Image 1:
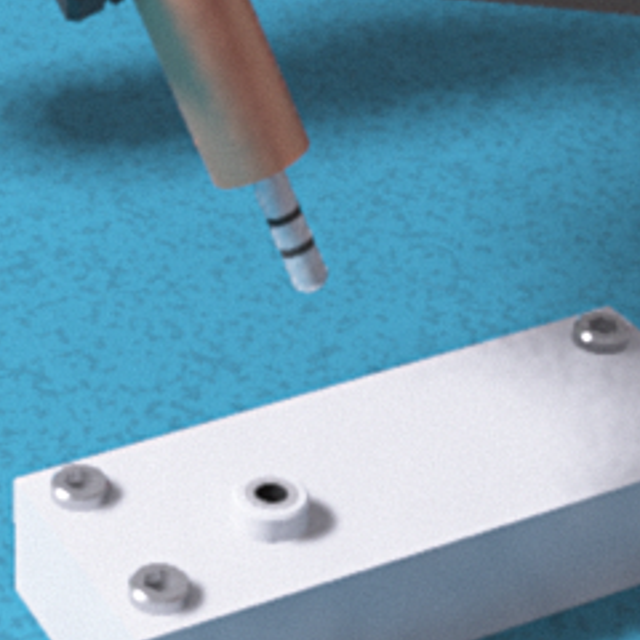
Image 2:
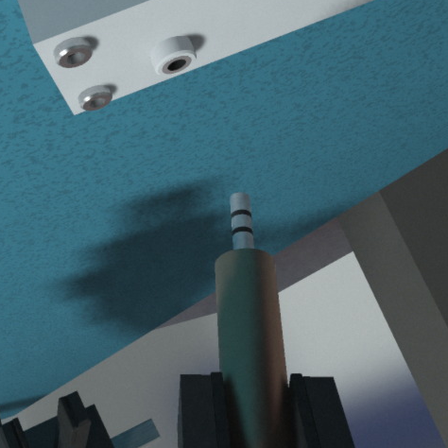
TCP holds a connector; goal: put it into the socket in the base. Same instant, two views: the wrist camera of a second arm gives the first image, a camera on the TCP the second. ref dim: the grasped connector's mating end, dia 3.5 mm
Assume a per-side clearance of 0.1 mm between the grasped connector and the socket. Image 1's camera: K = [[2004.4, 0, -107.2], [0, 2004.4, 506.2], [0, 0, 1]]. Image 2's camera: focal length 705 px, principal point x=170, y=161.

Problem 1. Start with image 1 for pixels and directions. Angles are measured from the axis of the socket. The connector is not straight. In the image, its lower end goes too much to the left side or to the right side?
right
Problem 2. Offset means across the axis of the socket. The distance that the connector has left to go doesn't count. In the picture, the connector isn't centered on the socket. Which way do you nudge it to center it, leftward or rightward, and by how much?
Leftward, 2 mm
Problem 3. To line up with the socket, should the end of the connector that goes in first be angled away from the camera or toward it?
away
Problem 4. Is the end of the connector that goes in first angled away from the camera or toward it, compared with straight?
toward
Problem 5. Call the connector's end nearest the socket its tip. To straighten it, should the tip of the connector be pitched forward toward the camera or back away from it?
The tip should be pitched back away from the camera.
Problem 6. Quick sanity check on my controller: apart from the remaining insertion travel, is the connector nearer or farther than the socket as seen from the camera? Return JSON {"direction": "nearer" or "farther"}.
{"direction": "nearer"}
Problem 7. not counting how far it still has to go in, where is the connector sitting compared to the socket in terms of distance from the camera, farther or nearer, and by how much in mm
nearer, 1 mm
